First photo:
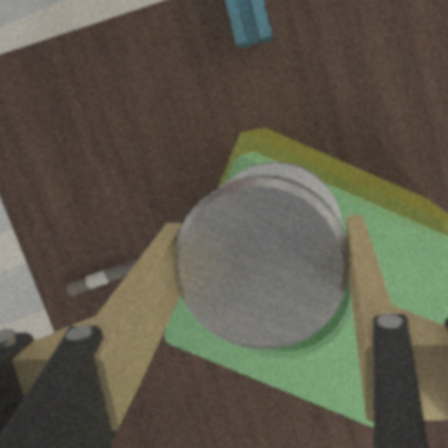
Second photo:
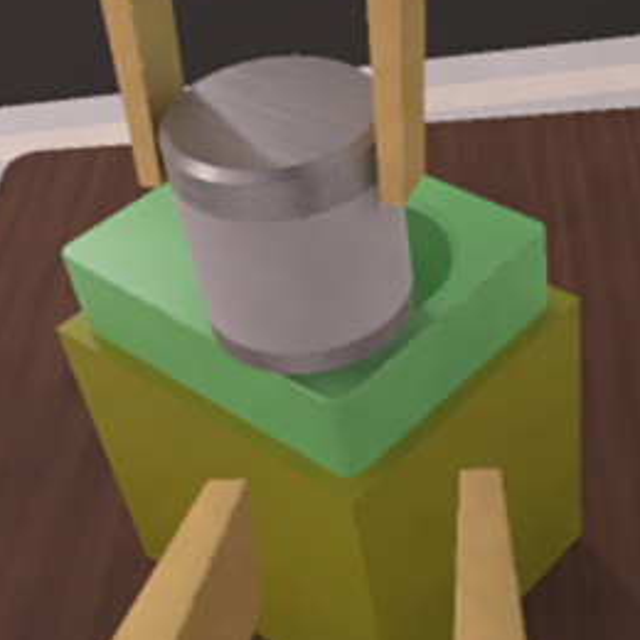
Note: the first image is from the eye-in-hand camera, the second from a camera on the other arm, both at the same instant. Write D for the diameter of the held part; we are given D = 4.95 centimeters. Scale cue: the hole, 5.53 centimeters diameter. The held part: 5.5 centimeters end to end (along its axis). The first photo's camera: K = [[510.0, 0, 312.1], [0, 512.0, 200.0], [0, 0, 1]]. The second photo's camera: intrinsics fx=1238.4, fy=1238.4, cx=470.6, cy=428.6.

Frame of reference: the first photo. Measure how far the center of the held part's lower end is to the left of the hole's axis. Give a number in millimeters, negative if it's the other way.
8

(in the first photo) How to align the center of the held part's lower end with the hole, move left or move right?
Right

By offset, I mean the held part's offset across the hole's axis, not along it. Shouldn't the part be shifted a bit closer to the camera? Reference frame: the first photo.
No

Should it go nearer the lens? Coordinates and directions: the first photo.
No
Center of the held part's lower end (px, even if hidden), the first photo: (277, 226)
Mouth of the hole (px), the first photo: (281, 288)
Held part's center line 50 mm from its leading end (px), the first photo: (262, 263)
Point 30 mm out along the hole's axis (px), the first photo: (275, 317)
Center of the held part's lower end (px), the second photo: (313, 311)
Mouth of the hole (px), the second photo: (346, 256)
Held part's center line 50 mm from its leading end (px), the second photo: (277, 130)
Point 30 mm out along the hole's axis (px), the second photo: (329, 156)
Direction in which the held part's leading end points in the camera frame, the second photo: [0.07, 0.70, 0.71]
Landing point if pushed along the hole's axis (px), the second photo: (315, 320)
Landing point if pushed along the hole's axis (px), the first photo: (277, 224)
